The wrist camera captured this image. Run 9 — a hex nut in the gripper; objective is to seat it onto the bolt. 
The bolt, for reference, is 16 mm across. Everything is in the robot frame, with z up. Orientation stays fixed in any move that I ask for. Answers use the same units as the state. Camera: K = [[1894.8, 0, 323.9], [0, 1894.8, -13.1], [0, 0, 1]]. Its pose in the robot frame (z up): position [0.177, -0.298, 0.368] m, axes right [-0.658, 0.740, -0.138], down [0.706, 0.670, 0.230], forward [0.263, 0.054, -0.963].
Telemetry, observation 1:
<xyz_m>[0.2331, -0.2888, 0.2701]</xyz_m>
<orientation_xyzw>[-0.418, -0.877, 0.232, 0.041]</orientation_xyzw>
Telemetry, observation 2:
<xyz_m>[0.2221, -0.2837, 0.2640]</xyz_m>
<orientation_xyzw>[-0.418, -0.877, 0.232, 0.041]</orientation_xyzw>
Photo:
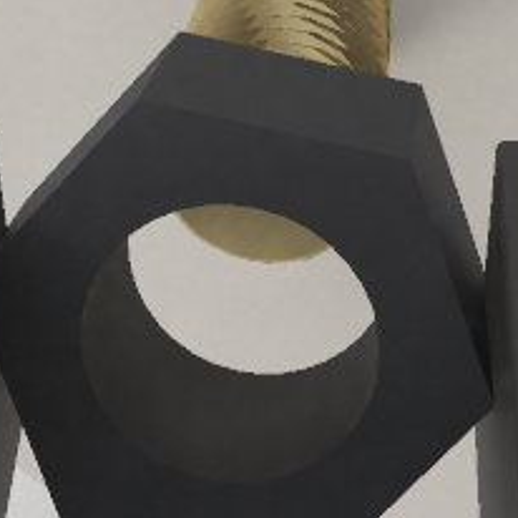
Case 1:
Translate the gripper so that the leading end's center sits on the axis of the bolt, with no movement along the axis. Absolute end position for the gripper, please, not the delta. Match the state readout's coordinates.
[0.2211, -0.2847, 0.2641]
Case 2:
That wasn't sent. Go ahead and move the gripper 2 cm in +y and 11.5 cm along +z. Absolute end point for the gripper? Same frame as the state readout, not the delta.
[0.2221, -0.2637, 0.3790]
